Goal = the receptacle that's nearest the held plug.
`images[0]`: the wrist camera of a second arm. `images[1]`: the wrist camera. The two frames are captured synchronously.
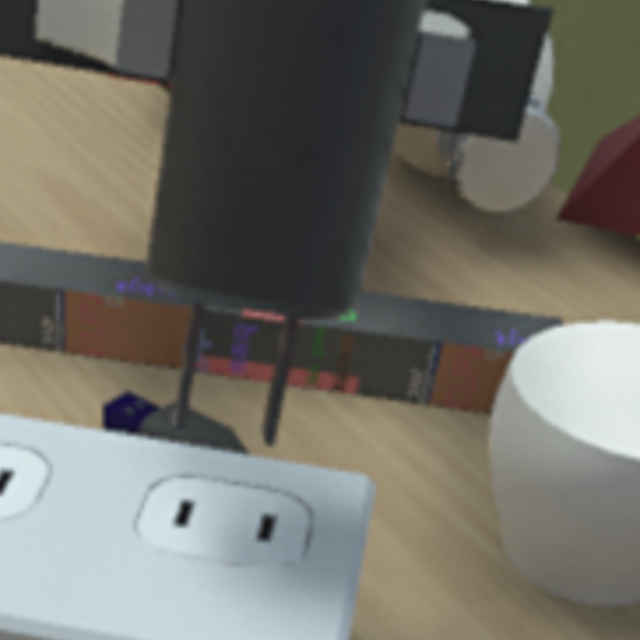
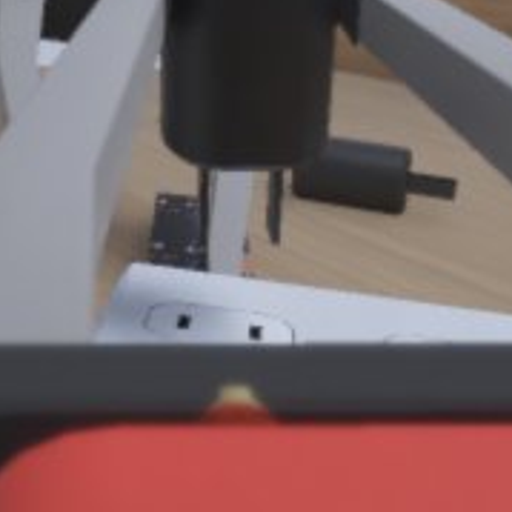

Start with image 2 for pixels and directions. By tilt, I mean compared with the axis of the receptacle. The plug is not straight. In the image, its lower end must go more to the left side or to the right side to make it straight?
left
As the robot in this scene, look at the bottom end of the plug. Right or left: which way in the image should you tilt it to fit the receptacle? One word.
left
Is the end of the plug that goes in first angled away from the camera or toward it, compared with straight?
away
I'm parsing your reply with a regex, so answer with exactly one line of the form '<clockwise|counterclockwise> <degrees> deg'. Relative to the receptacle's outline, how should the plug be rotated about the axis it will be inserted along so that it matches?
clockwise 10.7 deg
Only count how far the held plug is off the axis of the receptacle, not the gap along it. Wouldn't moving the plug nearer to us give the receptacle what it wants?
Yes
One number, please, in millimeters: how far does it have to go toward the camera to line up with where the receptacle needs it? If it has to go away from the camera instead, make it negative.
+2.2 mm
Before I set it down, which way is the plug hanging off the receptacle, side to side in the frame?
Right
